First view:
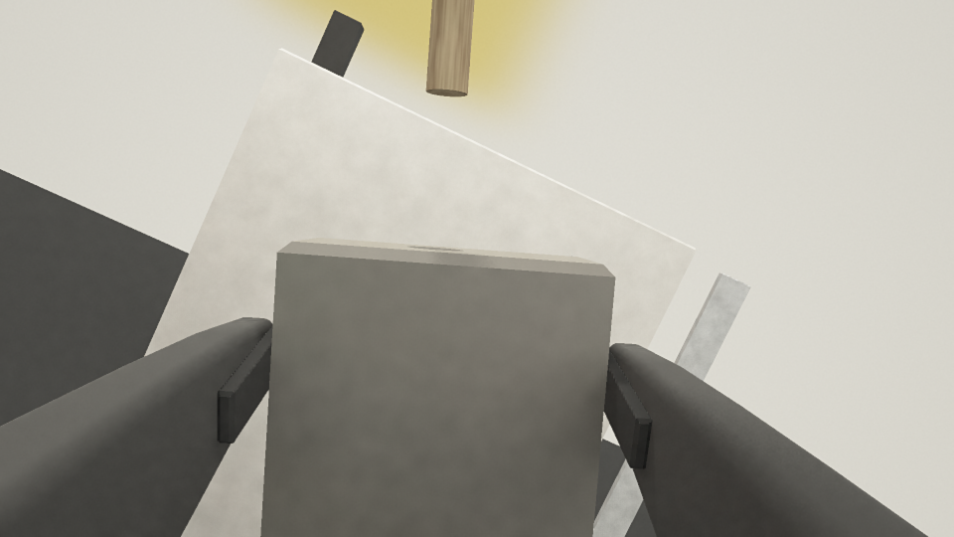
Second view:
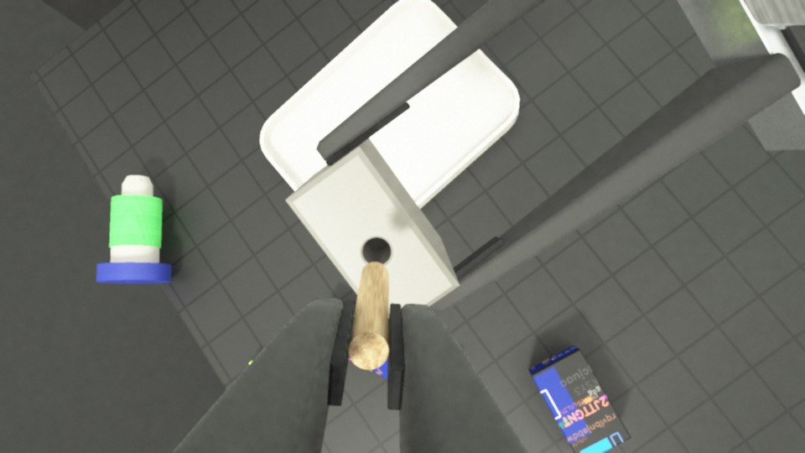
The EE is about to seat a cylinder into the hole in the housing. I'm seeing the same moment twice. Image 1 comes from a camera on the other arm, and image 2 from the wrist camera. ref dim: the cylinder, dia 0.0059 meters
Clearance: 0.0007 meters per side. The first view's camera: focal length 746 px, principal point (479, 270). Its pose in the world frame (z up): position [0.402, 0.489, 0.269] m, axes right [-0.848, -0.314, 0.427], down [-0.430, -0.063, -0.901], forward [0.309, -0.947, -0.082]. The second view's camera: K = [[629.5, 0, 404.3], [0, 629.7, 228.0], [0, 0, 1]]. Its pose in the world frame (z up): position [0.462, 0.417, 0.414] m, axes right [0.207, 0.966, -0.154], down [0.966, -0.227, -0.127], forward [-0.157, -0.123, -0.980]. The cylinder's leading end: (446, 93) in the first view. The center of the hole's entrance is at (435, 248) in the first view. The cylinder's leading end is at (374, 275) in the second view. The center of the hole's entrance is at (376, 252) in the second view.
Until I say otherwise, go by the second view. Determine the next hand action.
It's lined up and straight, so push it straight in.
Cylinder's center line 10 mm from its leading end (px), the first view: (451, 21)
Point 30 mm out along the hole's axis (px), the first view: (450, 36)
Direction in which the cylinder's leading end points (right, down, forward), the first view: [-0.07, 0.99, 0.07]
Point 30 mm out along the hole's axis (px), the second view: (374, 285)
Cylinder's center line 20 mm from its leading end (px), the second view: (372, 303)
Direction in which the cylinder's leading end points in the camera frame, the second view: [-0.03, -0.19, 0.98]
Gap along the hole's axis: 22.1 mm
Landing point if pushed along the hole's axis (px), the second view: (376, 252)
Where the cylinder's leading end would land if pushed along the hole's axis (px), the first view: (435, 248)
